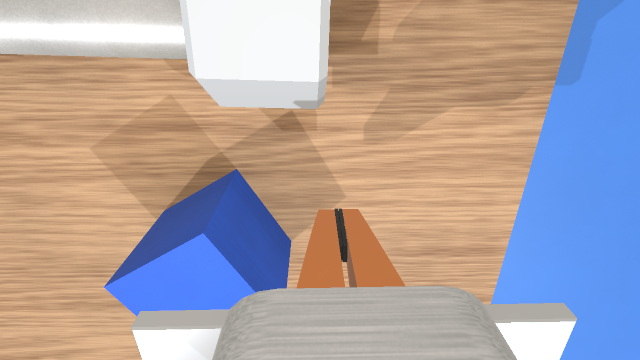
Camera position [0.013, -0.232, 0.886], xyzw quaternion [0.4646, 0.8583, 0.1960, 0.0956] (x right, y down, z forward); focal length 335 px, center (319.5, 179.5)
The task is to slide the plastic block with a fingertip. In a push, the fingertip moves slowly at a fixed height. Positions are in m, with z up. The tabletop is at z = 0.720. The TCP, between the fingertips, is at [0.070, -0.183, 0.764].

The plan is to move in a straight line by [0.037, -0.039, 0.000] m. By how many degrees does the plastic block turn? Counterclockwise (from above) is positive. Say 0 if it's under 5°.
25

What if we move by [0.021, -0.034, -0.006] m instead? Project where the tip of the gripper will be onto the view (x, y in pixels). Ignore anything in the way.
[247, 208]

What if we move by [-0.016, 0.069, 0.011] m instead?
[492, 276]

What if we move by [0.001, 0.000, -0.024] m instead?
[333, 192]

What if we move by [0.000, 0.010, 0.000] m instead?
[356, 226]
